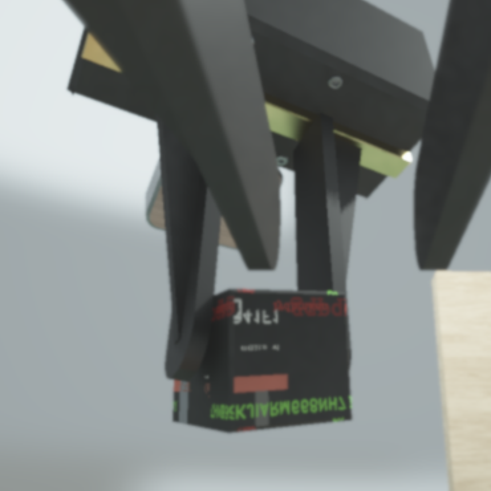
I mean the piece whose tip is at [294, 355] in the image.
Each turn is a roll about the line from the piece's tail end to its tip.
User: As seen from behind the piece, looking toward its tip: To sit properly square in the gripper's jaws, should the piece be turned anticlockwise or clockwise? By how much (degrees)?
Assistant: Anticlockwise, 12°
